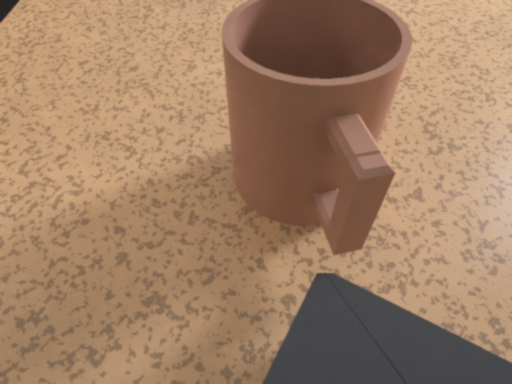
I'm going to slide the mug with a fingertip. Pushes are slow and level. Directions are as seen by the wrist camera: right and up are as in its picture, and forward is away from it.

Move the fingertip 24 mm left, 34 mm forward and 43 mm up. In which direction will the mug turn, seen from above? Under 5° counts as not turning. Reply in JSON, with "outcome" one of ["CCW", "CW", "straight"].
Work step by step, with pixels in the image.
The push goes from [323, 293] to [259, 183].
In the image, it goes mostly up.
The center of mass is at [307, 131]. Projected to the push's height, it's at [303, 159].
The push's line passes left of the center of mass.
Pushing up, left of the center of mass, turns it clockwise.
Answer: {"outcome": "CW"}
